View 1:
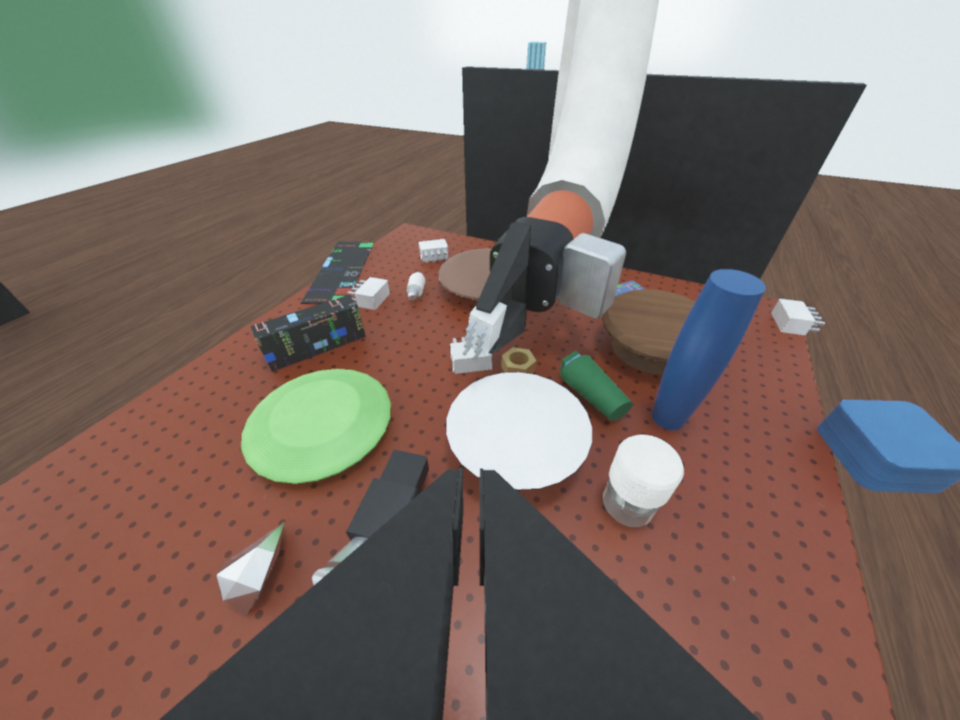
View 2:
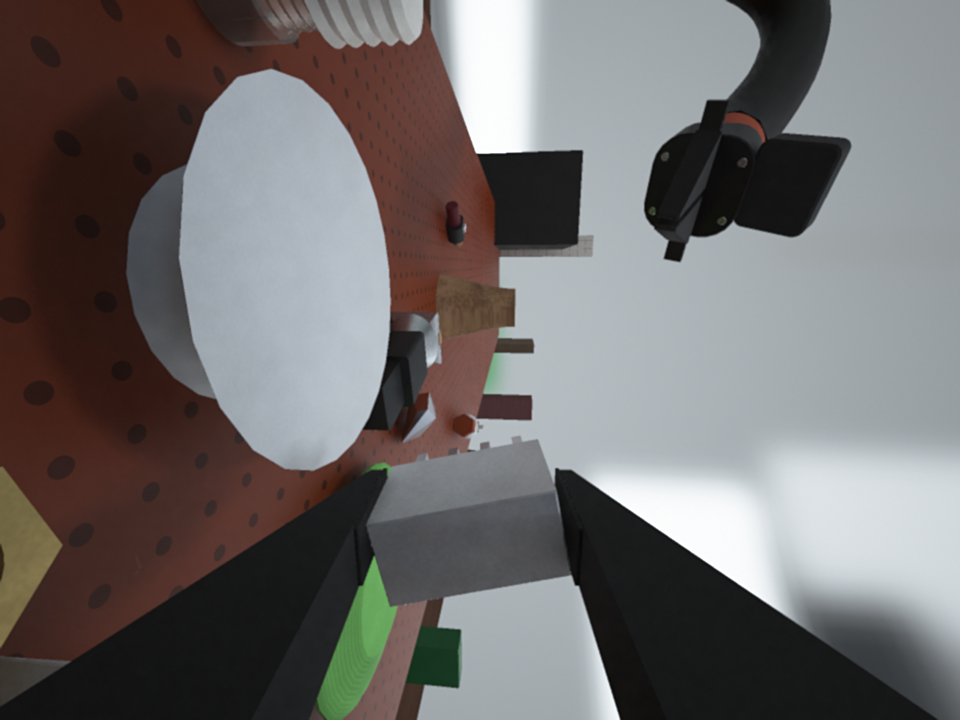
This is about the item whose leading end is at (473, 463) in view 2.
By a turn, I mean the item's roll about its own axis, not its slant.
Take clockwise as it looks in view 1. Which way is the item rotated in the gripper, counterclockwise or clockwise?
clockwise
